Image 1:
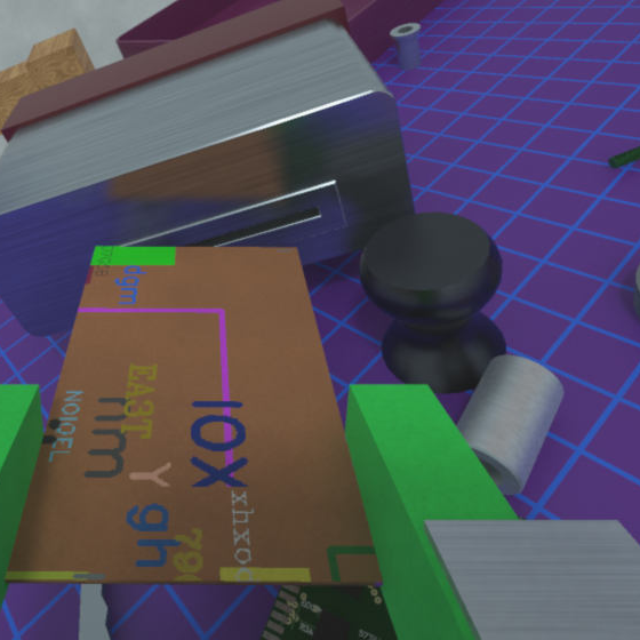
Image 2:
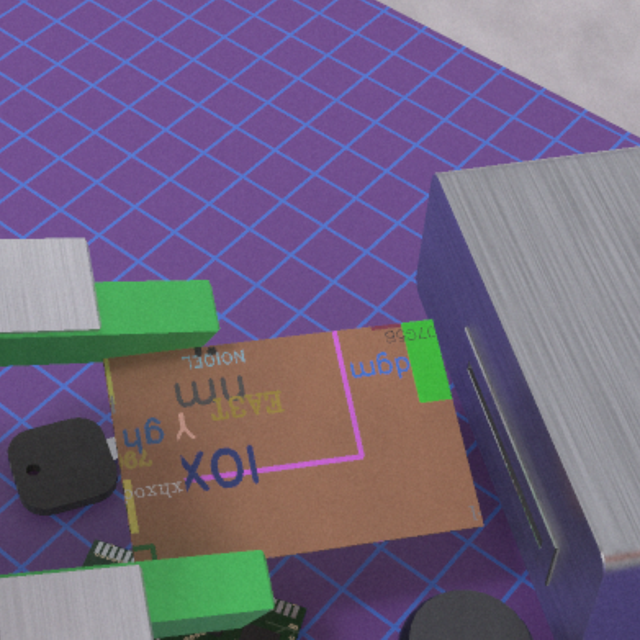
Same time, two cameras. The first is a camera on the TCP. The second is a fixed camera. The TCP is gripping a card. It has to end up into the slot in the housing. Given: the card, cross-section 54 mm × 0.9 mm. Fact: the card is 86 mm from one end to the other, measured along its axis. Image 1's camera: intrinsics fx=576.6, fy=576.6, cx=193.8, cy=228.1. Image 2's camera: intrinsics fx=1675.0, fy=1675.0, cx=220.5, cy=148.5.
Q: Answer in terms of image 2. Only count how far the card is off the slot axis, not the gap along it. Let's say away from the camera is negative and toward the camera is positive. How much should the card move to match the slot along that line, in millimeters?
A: -3 mm
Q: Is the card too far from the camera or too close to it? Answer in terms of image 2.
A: Too close to the camera, by 3 mm.
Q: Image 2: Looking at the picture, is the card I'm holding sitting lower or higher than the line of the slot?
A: higher
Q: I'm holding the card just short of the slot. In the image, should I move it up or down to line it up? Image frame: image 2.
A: down
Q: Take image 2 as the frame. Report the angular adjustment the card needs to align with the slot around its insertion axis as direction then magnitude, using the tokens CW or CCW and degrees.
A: CCW 20.2
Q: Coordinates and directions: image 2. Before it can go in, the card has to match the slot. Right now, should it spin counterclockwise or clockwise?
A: counterclockwise
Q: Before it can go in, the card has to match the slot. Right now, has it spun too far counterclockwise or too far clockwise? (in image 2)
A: clockwise
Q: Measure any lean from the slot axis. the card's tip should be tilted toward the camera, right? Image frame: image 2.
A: yes
